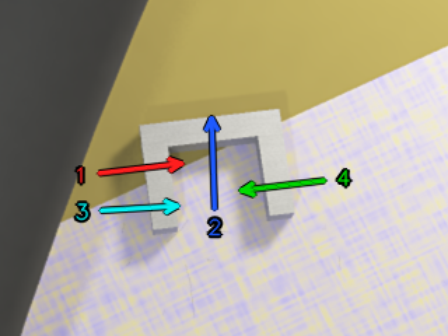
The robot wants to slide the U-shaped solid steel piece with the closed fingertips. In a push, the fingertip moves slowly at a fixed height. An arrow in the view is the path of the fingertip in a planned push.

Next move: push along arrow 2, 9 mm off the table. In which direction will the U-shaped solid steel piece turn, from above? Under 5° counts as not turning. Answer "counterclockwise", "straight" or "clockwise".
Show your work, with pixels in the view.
The push goes from [214, 208] to [211, 118].
In the view, it goes mostly up.
The center of mass is at [214, 160].
The push's line passes through the center of mass.
Pushing up, through the center of mass, slides it with almost no turn.
Answer: straight
